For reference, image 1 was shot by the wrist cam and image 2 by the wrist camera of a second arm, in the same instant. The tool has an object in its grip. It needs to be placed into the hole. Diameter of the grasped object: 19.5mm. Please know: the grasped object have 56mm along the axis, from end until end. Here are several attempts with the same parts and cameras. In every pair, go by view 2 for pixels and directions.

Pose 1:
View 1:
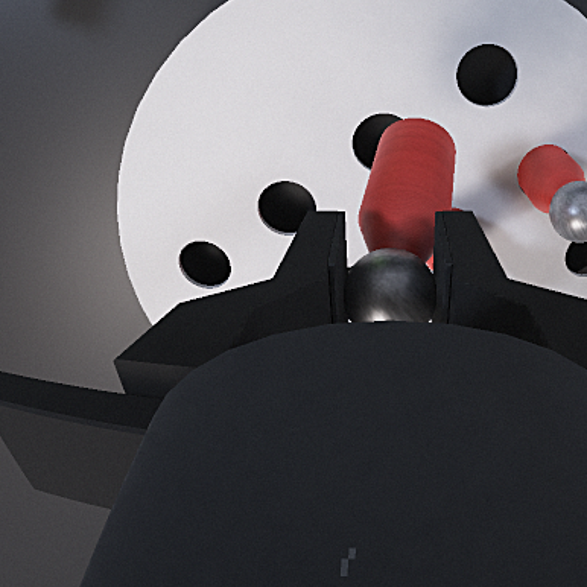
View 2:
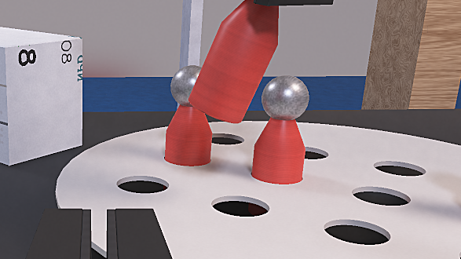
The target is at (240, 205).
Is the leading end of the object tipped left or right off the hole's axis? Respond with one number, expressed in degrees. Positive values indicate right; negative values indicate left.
-19.7
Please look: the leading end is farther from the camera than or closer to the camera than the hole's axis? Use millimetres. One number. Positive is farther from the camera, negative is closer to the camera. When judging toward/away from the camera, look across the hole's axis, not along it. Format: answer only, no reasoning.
1.2
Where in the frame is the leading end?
(214, 111)

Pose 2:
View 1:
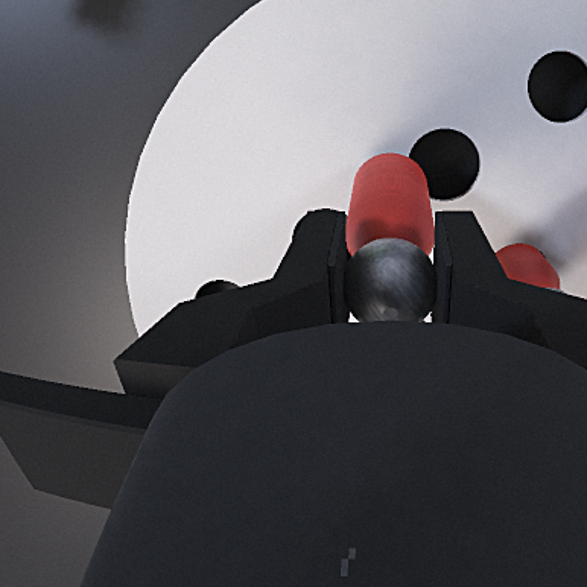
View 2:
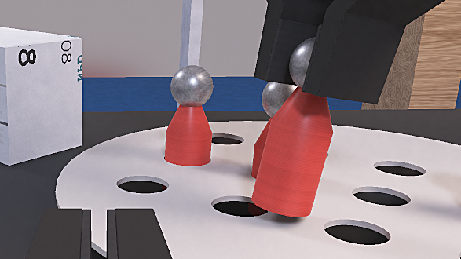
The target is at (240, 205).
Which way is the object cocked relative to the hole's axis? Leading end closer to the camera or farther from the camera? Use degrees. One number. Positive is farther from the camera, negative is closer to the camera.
-6.3
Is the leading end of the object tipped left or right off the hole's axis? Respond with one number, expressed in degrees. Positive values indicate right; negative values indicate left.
-8.1
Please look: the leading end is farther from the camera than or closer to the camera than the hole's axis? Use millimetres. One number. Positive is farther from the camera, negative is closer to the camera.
-8.3
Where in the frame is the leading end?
(280, 207)

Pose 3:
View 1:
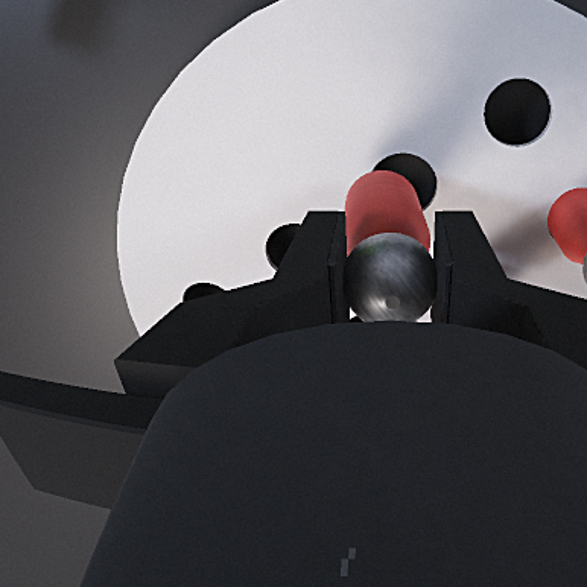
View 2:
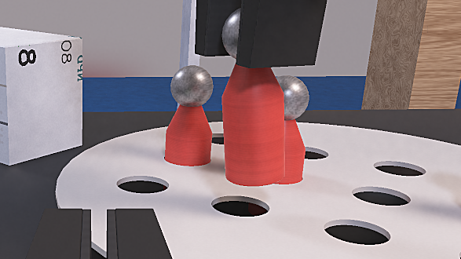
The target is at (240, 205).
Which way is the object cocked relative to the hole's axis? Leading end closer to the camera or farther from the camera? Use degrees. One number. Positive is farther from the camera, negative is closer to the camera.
1.8
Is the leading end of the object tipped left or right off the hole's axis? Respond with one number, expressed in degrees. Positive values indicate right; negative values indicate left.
6.8
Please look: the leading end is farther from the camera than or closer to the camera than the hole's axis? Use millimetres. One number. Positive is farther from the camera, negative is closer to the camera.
-4.3
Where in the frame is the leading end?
(255, 176)
